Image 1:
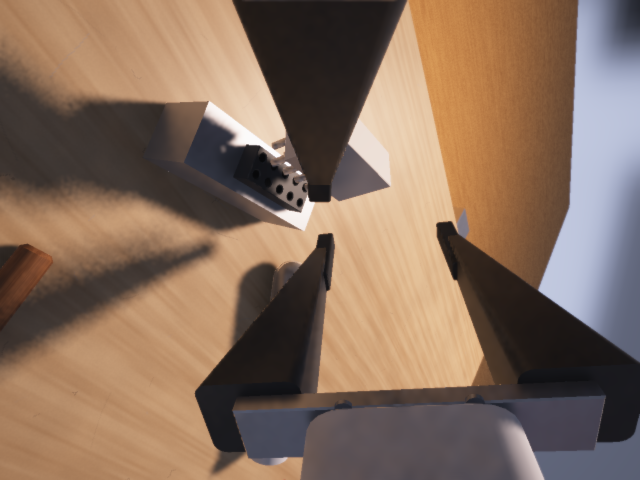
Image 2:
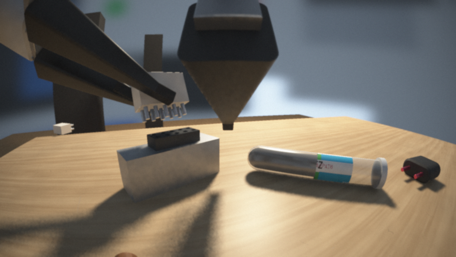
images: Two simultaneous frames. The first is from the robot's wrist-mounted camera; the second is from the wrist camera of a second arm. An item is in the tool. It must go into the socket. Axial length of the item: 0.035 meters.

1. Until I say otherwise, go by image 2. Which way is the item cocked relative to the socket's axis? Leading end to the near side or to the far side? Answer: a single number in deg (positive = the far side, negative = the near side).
-21

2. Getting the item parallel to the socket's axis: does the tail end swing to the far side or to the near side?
near side
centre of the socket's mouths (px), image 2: (173,132)
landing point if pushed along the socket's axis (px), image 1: (278,169)
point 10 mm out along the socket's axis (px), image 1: (298,183)
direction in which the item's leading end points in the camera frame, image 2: [0.27, 0.96, -0.07]
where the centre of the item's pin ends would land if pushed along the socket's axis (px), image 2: (165,132)

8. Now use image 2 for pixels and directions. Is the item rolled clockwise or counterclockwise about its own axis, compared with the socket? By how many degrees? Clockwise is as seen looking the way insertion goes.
0 deg

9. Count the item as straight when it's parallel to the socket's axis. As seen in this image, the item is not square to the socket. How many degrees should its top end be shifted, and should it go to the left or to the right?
11 degrees, to the right

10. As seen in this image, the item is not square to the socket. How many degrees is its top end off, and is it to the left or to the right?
11 degrees, to the left
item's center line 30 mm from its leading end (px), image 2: (157,82)
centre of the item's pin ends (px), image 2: (165,118)
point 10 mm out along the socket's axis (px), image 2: (173,119)
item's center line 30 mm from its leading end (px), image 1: (356,150)
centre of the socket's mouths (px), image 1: (282,181)
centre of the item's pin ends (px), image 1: (296,171)

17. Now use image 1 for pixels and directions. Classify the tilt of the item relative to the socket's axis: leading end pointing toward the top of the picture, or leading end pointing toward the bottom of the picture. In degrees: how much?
down, 22 deg

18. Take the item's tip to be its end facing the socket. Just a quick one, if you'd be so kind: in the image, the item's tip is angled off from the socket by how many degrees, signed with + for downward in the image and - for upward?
+22°
